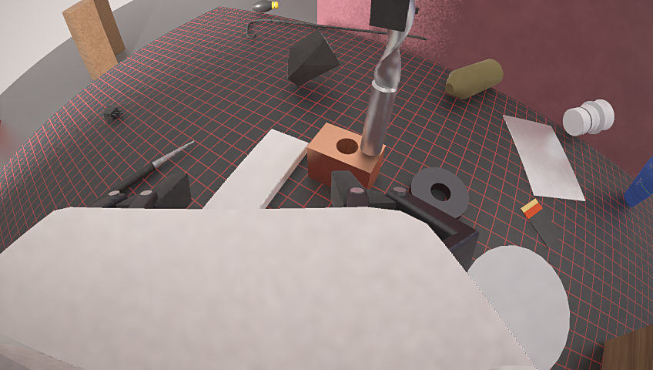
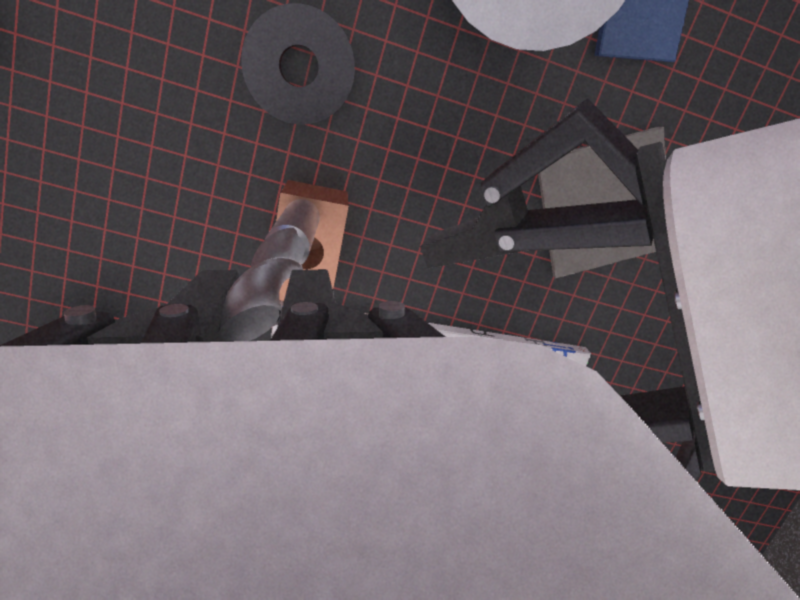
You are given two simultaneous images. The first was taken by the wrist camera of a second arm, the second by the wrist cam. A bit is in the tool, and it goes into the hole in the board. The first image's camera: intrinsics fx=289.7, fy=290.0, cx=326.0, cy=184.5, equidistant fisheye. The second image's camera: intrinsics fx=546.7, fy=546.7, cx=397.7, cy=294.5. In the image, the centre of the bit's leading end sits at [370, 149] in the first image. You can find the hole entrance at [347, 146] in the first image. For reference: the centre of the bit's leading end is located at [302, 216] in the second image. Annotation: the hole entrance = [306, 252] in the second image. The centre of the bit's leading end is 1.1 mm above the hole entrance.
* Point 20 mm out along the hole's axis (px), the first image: [349, 121]
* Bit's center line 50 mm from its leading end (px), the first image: [386, 77]
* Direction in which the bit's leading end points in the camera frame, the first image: [-0.05, 0.60, 0.80]
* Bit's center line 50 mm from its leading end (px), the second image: [284, 251]
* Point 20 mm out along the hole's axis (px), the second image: [302, 268]
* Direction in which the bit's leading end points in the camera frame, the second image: [-0.07, -0.33, 0.94]
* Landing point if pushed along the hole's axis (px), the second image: [302, 215]
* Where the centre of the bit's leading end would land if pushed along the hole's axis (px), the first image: [370, 150]
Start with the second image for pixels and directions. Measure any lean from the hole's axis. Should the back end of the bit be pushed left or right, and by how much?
Right, 2°
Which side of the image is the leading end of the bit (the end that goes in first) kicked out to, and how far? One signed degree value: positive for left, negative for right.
-2°
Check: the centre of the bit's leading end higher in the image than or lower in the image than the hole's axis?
Higher
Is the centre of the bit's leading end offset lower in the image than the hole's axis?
No
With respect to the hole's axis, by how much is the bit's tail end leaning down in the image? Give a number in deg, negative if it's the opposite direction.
-2
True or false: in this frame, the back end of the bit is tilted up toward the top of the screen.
True
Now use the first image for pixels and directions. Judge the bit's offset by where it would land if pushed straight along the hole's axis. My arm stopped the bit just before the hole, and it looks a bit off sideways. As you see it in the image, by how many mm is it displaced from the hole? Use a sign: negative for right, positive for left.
-14 mm
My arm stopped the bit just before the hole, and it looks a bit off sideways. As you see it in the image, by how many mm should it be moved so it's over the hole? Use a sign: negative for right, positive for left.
+14 mm
